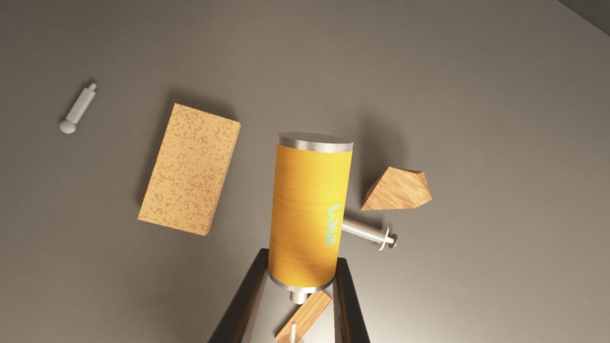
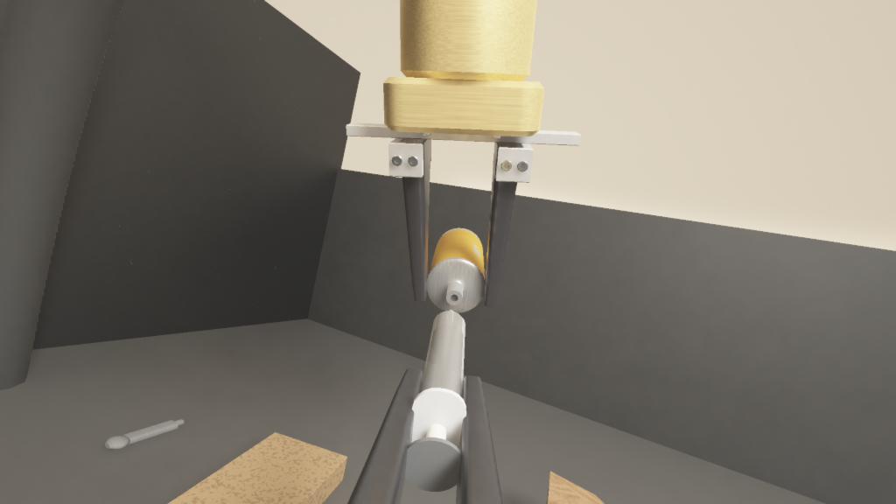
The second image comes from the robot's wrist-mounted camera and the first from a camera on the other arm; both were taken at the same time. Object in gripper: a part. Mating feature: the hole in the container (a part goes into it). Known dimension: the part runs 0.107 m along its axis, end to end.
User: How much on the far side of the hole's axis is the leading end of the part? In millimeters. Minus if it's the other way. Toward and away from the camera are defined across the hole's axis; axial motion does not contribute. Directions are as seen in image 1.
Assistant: 1
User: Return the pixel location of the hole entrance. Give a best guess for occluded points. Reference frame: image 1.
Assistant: [298, 297]
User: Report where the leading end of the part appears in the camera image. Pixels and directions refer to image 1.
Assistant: [293, 322]
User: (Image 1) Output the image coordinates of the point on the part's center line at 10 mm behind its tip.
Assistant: [292, 336]
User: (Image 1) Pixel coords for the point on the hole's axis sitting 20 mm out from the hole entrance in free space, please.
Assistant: [295, 327]
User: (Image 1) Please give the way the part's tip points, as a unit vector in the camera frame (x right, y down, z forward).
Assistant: [0.10, -0.97, -0.24]
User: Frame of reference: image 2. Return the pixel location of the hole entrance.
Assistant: [454, 298]
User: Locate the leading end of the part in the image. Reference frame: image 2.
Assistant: [450, 311]
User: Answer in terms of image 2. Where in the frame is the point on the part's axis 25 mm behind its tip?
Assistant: [448, 334]
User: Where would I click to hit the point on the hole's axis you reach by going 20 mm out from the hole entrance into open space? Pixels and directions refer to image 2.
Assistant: [452, 313]
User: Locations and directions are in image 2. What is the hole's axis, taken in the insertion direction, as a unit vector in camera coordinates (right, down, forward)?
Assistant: [0.06, -0.31, 0.95]
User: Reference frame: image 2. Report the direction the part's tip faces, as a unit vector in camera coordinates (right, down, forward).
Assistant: [0.06, -0.31, 0.95]
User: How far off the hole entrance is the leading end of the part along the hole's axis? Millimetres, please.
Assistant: 18 mm
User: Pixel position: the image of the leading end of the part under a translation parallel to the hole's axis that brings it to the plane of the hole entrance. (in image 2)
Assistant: [452, 298]
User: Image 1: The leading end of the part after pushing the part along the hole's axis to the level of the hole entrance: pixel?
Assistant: [296, 297]
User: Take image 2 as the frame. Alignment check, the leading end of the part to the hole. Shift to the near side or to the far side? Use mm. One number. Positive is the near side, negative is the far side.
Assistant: 1
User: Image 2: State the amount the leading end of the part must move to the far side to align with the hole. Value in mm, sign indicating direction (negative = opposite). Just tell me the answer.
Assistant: -1
